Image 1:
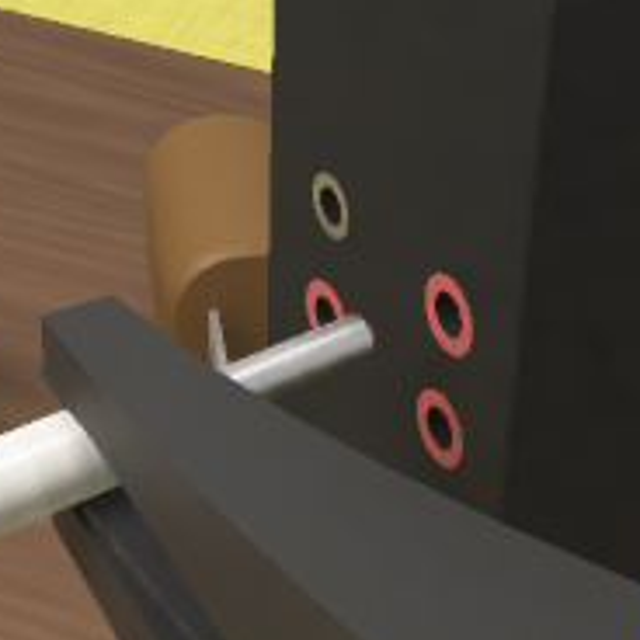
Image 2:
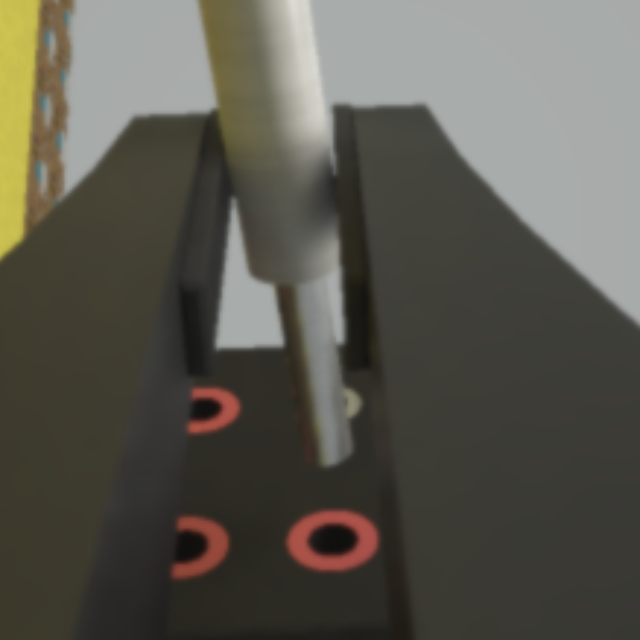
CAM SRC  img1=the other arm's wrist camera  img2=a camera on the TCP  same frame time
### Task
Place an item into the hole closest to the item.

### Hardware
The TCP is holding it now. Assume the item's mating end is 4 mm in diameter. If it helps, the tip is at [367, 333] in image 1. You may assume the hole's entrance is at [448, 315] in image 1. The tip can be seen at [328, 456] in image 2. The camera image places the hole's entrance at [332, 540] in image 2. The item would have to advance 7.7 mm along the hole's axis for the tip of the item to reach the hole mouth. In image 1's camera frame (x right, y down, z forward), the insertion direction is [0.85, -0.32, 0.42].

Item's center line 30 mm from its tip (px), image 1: [53, 463]
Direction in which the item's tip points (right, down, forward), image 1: [0.85, -0.40, 0.36]
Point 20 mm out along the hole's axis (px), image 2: [323, 331]
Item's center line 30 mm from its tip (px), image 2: [271, 111]
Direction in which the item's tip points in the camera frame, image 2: [0.13, 0.89, 0.44]
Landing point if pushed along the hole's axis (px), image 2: [332, 531]
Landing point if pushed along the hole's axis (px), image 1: [442, 309]
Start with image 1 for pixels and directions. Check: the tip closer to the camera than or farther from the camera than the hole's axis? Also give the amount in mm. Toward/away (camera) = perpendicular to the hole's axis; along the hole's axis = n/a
Farther, 0.8 mm
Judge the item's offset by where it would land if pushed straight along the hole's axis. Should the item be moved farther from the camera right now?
No
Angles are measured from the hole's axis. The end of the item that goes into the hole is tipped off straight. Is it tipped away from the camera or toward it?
toward
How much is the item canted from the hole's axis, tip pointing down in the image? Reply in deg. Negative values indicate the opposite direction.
-4
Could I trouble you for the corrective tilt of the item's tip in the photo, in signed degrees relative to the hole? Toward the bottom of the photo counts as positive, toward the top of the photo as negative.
+4°
